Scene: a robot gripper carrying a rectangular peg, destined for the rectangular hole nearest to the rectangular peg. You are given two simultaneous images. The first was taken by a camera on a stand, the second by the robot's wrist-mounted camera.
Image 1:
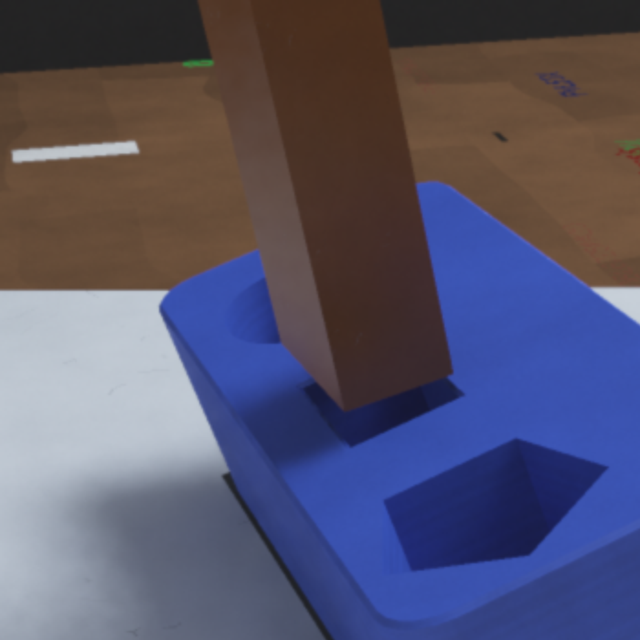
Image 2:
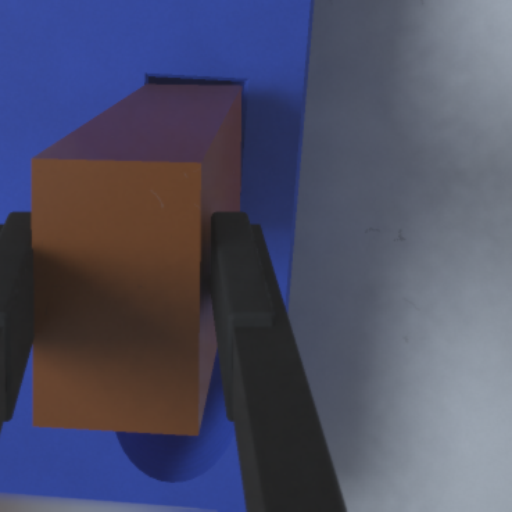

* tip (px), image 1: (365,358)
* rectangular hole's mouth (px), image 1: (377,389)
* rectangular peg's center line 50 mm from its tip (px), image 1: (313,122)
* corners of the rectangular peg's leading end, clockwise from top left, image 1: (281,344), (384,309), (454,374), (344,412)
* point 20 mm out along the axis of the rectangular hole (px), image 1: (343,302)
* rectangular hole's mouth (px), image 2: (192,155)
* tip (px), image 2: (192,162)
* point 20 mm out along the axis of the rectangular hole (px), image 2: (194,176)
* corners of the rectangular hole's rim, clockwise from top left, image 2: (148,76), (245,82), (234,231), (140,226)
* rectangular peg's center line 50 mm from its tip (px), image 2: (169,203)
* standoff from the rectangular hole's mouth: 7.3 mm
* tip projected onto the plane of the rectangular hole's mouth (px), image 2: (191,155)
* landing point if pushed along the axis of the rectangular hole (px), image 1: (377,389)
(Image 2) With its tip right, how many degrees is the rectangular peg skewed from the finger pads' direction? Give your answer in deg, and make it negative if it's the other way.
+7
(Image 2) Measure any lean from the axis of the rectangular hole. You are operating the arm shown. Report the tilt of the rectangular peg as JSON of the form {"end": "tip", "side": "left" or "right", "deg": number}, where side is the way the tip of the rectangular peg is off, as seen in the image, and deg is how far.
{"end": "tip", "side": "right", "deg": 7}
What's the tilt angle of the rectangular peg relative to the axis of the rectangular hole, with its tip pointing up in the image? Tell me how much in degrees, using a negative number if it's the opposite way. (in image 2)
-5
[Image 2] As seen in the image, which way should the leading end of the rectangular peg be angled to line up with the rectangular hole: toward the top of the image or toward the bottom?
top
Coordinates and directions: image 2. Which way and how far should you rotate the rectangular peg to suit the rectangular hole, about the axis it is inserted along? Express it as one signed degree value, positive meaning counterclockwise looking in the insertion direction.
-3°
